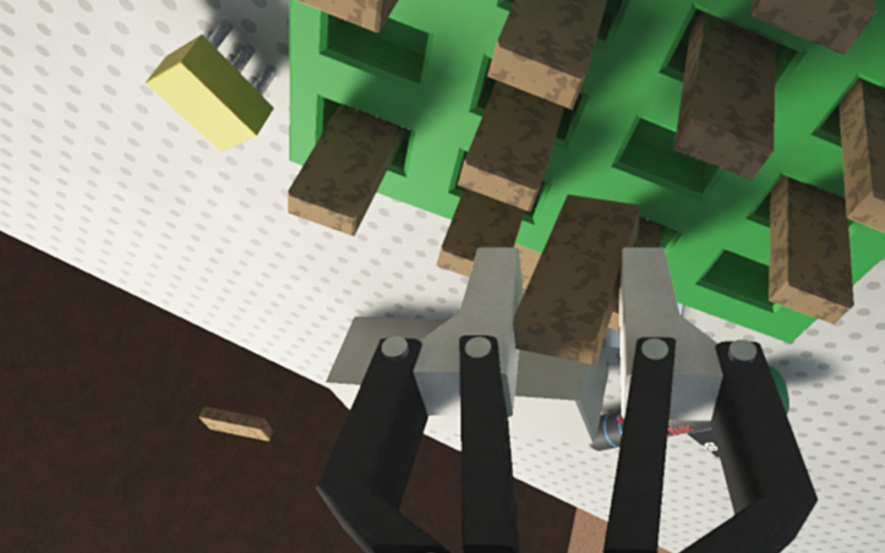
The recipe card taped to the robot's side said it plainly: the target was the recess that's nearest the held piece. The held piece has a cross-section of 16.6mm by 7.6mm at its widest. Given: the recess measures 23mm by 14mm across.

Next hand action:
Tilt the held piece's rear end 5.2 deg right and 4.0 deg away from the camera, pivoting on its tip. Roll it 20.2 deg clockwise, as seen from its rear end. Move the held piece 13.6 mm right. Then slide it straight in.
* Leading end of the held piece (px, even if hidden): (603, 211)
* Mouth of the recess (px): (672, 160)
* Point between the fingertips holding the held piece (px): (570, 273)
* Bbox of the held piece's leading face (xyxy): [571, 195, 637, 227]
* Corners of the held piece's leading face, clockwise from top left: (571, 195), (637, 205), (635, 227), (571, 217)
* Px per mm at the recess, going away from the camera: 3.4
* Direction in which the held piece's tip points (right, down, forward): [0.28, -0.73, 0.62]
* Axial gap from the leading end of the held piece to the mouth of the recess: 21.1 mm
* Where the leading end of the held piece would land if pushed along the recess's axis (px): (616, 152)
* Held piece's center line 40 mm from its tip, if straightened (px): (573, 350)
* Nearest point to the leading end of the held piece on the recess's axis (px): (663, 220)
